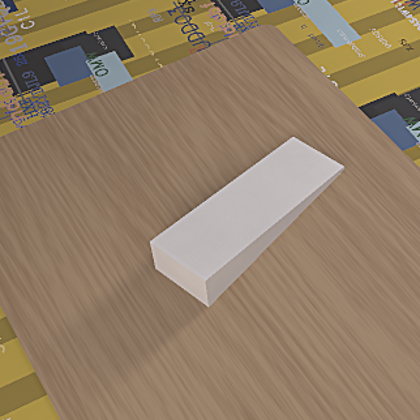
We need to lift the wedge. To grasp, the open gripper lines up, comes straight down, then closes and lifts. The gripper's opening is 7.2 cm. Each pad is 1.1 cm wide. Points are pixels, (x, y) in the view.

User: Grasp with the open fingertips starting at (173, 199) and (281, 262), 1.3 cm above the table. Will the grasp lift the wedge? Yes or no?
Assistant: Yes
